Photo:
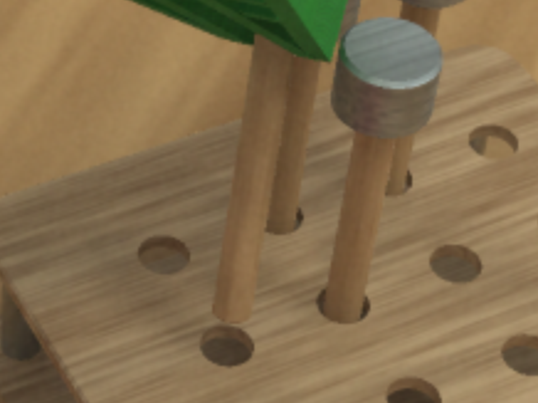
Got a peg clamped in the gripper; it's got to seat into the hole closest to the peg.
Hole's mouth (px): x=226, y=345
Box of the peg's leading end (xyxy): [211, 304, 250, 324]
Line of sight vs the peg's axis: 60°
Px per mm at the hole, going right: 9.0
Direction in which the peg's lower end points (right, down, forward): [-0.09, 0.87, 0.49]

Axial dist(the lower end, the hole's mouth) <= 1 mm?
No
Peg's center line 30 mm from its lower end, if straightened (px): x=258, y=116
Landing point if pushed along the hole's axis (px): x=227, y=345
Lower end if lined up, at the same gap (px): x=231, y=314

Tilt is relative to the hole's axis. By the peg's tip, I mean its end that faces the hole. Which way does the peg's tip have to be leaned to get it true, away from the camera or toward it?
Away

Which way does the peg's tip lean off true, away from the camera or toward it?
Toward

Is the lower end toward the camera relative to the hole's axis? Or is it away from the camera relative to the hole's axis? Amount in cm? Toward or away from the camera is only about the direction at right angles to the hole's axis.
0.00 cm

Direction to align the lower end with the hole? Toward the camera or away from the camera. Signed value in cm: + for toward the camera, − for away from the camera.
0.00
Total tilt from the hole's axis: 19°
